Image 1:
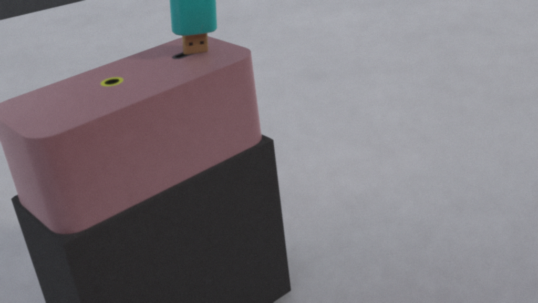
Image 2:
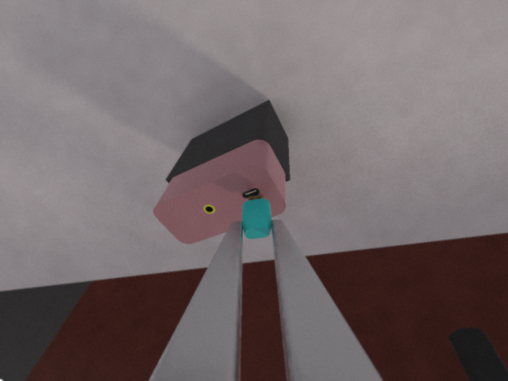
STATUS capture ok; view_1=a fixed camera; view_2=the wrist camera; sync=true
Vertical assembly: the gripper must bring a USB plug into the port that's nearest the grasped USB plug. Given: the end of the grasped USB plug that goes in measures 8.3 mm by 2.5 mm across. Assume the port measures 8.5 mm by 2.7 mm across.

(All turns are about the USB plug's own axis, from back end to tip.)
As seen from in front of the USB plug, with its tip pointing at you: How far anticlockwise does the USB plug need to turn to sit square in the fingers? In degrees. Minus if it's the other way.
+7
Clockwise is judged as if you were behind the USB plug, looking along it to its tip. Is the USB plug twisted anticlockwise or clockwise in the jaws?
anticlockwise
